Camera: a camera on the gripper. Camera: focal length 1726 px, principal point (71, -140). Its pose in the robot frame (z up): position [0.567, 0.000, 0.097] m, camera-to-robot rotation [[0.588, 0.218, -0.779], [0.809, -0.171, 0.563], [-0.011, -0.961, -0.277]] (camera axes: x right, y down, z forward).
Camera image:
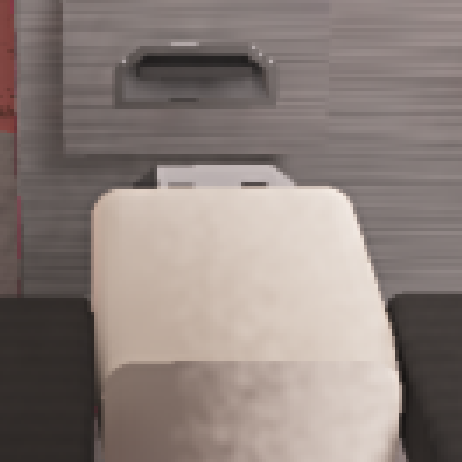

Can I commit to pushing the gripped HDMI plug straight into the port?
Yes. It's lined up and straight, so push it straight in.

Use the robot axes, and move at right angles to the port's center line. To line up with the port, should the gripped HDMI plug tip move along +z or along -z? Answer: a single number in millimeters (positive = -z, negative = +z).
+0.2

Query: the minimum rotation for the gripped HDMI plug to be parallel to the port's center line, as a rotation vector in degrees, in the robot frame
[0, 0, 0]

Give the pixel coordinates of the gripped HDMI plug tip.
(213, 187)

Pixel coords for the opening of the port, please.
(195, 76)

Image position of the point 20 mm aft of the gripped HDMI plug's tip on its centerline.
(233, 310)

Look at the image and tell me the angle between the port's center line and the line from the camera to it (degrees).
23

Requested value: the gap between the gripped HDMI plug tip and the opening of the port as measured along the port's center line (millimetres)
24.5

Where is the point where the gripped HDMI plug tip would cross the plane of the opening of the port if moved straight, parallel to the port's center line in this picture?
(195, 74)

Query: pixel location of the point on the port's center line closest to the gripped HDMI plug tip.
(213, 189)

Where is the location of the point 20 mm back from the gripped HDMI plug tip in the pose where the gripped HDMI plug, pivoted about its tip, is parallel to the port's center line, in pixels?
(233, 310)
